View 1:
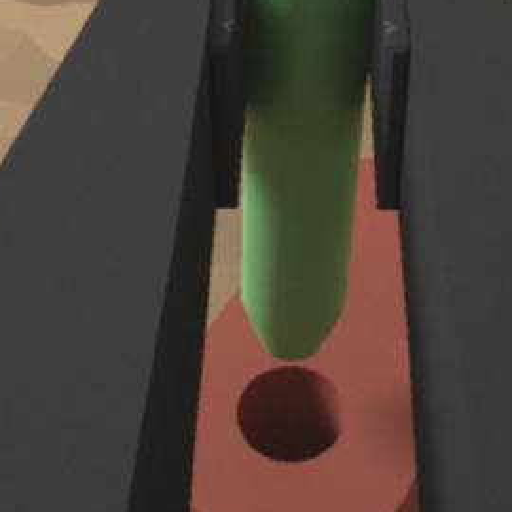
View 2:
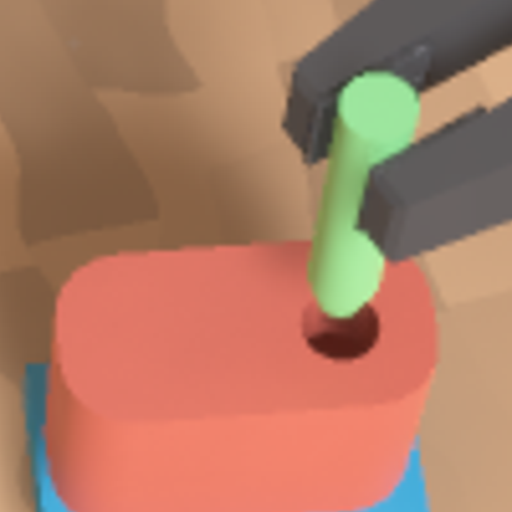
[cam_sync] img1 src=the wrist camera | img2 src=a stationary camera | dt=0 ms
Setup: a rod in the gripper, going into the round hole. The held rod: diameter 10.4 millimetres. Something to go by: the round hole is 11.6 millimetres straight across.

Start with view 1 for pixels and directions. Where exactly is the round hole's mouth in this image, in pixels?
(291, 412)

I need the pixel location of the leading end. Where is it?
(292, 334)

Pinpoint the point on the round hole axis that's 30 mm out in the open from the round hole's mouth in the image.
(295, 214)

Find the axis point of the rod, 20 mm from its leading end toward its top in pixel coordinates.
(299, 195)

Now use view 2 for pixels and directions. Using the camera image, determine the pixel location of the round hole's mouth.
(340, 325)

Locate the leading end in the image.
(338, 296)

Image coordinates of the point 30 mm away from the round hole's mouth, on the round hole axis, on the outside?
(364, 224)

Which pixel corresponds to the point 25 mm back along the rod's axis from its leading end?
(358, 206)

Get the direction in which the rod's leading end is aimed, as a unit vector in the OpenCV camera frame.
[0.01, 0.48, 0.88]

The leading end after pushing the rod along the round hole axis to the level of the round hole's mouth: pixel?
(330, 331)

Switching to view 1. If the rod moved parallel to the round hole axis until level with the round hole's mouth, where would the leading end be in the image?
(290, 397)

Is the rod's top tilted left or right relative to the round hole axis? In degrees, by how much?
1° right

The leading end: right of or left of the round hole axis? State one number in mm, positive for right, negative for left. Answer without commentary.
-0.1

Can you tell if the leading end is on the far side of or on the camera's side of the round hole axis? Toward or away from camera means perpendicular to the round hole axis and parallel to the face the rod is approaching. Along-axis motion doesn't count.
far side
